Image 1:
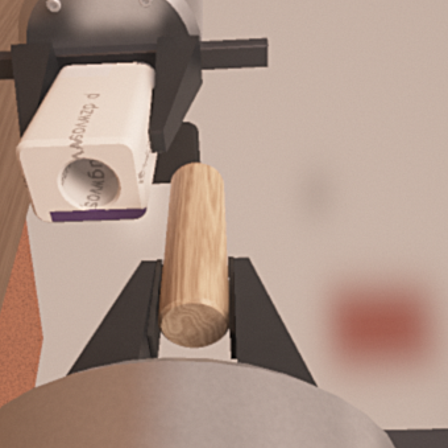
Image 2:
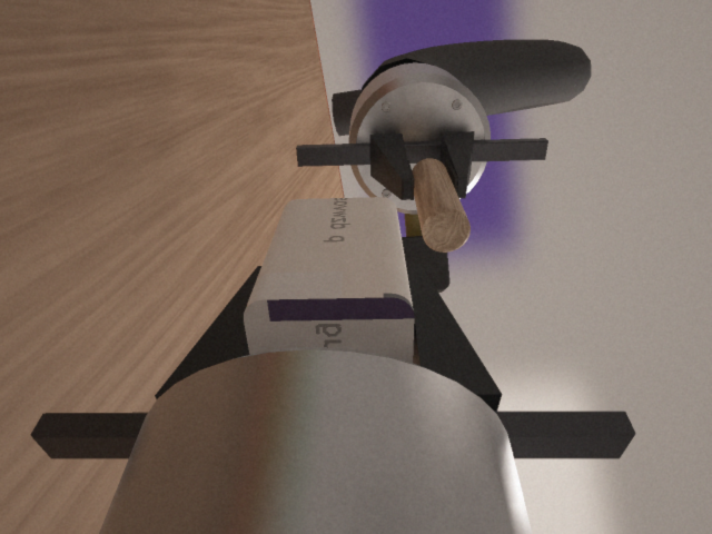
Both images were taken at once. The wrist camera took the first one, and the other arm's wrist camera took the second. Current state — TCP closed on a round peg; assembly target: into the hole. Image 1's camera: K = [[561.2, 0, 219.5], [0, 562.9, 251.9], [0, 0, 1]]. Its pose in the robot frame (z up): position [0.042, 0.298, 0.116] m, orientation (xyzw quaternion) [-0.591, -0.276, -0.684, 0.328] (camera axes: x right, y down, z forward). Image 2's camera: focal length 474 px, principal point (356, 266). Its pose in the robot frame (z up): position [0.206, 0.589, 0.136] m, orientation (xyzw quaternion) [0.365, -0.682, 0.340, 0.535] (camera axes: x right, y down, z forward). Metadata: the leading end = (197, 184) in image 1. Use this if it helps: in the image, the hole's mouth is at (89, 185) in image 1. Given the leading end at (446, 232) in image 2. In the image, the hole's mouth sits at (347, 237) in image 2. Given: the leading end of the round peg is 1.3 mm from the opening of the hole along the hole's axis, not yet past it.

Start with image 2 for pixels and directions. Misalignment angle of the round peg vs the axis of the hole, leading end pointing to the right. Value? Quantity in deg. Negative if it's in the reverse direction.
-1

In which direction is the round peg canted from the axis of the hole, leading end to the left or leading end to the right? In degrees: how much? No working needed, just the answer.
left, 1°

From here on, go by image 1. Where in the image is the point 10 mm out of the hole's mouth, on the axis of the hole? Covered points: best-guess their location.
(83, 203)

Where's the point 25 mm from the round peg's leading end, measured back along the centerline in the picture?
(196, 234)

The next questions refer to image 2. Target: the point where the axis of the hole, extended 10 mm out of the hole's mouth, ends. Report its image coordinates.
(348, 225)

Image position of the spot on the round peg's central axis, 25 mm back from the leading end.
(437, 204)

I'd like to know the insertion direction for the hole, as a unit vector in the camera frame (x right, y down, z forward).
[-0.01, 0.49, -0.87]

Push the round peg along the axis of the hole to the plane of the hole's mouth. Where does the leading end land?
(447, 233)

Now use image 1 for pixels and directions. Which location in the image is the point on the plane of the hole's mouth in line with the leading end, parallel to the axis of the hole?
(197, 182)

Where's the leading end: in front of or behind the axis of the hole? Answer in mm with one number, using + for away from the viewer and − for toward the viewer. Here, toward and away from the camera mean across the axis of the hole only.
-9

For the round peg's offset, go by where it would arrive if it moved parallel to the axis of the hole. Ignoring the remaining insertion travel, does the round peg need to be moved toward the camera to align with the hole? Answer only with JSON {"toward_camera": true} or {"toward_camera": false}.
{"toward_camera": false}

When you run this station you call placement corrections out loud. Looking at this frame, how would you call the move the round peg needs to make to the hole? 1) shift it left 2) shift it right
1
